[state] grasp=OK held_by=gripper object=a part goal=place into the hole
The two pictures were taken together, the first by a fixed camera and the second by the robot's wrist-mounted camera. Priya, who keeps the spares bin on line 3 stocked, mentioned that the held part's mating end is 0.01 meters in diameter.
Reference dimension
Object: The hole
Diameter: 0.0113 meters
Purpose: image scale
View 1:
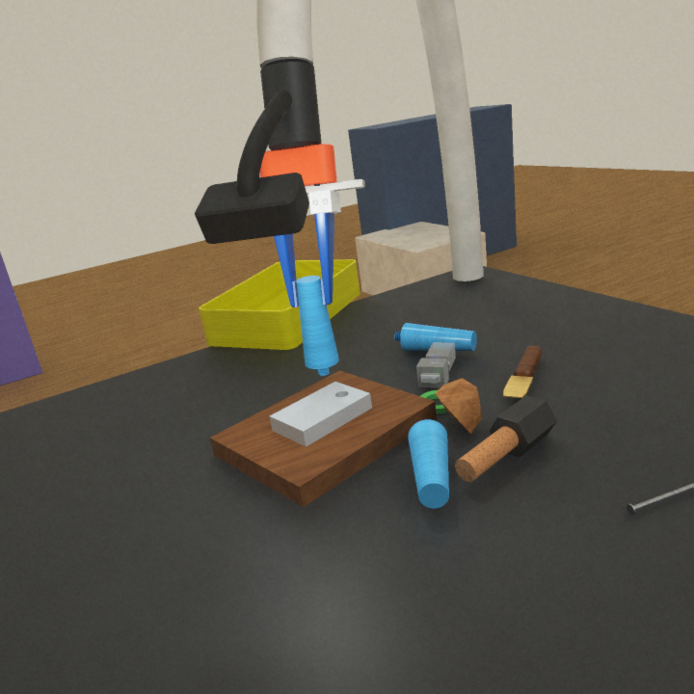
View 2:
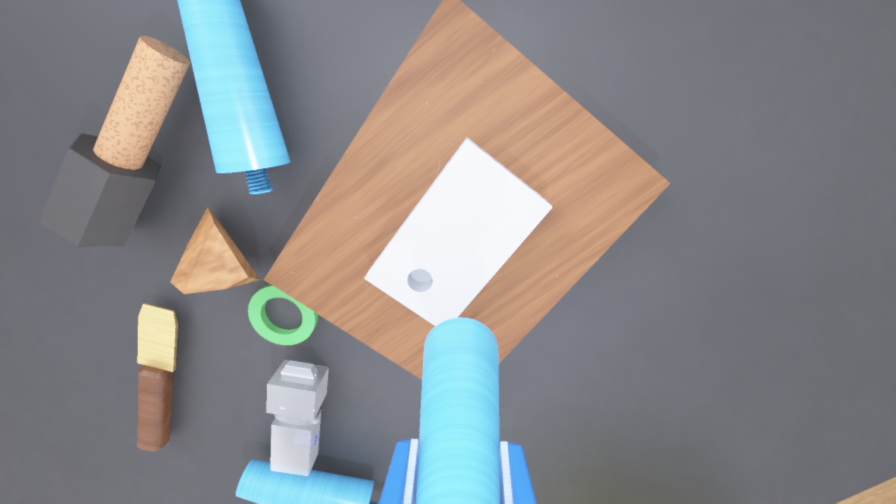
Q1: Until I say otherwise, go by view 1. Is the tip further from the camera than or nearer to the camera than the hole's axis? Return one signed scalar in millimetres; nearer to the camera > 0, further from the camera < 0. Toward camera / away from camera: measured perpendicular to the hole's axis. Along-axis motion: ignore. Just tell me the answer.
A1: -24.8

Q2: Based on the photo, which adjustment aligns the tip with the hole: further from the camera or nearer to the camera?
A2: nearer

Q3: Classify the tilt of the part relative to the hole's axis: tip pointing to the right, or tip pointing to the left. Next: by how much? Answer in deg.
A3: 0.0°
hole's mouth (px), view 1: (341, 394)
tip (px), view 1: (323, 373)
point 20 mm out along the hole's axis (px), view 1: (338, 372)
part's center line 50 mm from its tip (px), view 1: (315, 319)
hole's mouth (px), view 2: (419, 280)
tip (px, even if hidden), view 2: (461, 335)
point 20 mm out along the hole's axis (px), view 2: (414, 301)
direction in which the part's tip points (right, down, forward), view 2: [0.03, -0.34, 0.94]
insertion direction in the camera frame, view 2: [0.03, -0.34, 0.94]
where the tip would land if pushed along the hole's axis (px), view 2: (461, 323)
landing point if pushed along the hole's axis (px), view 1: (325, 384)

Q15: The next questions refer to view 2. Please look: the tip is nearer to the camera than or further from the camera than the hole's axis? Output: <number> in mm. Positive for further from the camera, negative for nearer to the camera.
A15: 18.5

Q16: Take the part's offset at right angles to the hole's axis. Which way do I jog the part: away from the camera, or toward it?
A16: toward
